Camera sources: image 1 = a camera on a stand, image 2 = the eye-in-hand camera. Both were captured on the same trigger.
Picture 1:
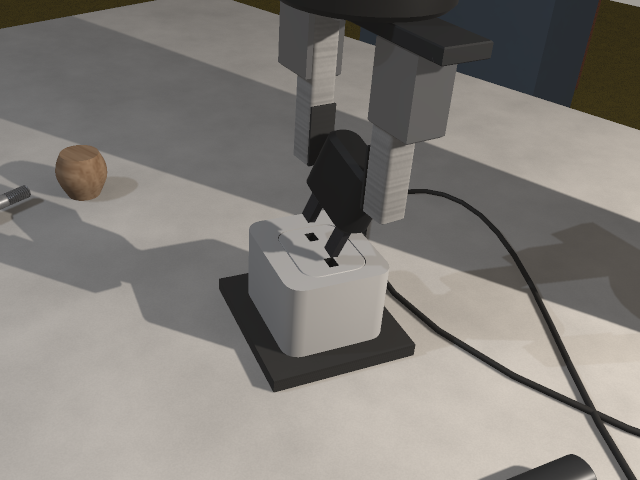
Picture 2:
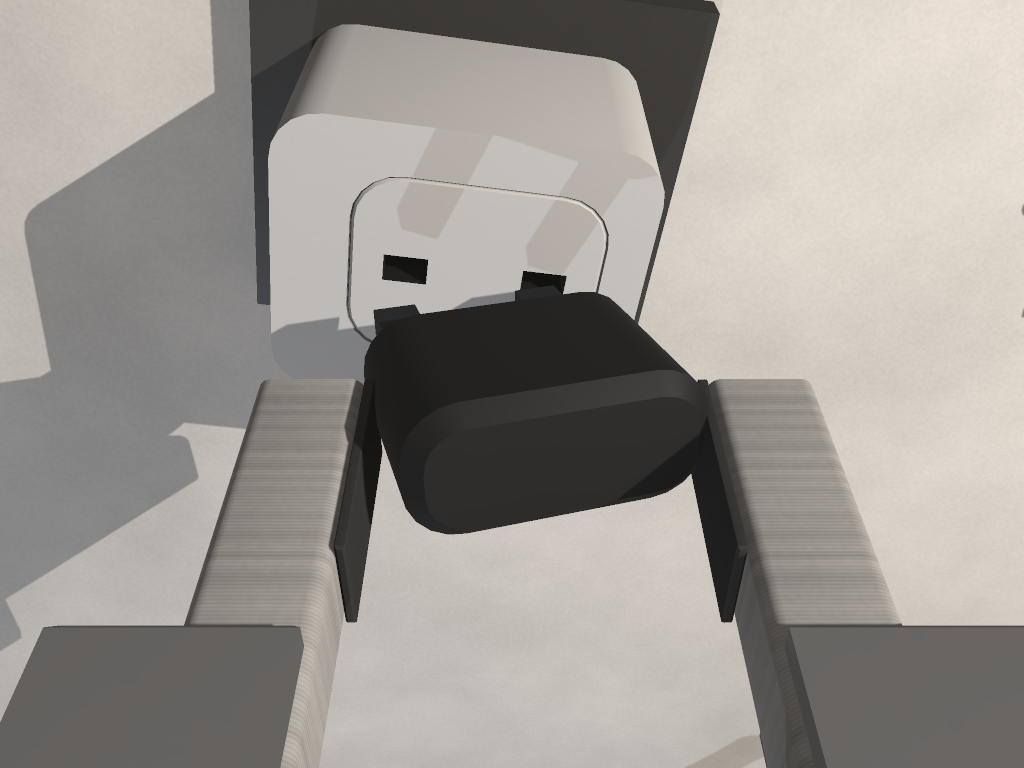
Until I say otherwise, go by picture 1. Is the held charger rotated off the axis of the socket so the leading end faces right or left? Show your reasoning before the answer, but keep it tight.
Leading end at (319, 235)
30 mm back along its center line: (345, 186)
If it were straight, that would be at (323, 176)
The difference has a component of 22.5 px right
At about 2.33 px/mm, that's 22.5 / 2.33 = 9.7 mm
Its back end leans asin(9.7 / 30) = 19° that way, so its leading end points left
Answer: left

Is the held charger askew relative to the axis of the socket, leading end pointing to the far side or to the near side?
far side

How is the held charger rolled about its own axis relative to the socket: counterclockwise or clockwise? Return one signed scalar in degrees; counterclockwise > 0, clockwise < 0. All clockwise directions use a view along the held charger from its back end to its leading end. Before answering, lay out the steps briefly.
Across its leading end, its midline runs from (305, 213) to (333, 257)
Matched to the socket, that would run from (308, 213) to (330, 258)
So it's rolled about 8° counterclockwise
Answer: +8

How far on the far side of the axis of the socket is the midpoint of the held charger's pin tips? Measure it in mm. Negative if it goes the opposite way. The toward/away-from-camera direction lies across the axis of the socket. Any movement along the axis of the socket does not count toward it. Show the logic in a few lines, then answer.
Picture 1: leading end at (319, 235), socket at (321, 249)
Picture 2: leading end at (465, 308), socket at (474, 277)
Let g be the gap along the axis, d the offset away from picture 1's camera, and s the offset to the right in picture 1
s ≈ -1.5 mm
In picture 1 it looks 6.2 mm out along the axis: 0.84 g + 0.55 d = 6.2
In picture 2 it looks -1.1 mm across the axis (right is positive): -0.86 d + 0.5 s = -1.1
Solving: g = 7.1 mm, d = 0.4 mm
Answer: +0.4

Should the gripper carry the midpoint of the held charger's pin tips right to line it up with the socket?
yes

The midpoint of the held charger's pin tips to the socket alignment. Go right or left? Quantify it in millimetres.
1.5 mm right

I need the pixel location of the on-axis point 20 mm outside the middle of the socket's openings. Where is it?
(324, 211)

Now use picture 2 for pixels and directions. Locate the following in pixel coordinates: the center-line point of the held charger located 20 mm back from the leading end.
(500, 361)

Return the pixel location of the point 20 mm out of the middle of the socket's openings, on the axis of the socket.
(470, 353)

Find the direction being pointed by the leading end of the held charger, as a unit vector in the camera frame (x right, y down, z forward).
[-0.28, -0.43, 0.86]

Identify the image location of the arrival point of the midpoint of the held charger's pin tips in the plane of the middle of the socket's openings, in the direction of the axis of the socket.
(467, 282)

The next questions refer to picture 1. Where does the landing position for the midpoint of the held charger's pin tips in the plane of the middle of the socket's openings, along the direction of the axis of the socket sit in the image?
(318, 248)

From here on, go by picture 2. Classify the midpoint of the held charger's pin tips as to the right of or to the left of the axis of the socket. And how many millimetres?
1.1 mm left

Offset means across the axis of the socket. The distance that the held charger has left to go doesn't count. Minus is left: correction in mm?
1.1 mm

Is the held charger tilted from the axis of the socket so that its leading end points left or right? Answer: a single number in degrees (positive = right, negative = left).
-15

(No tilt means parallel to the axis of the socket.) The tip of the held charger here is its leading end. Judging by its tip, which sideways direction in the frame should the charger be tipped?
Right
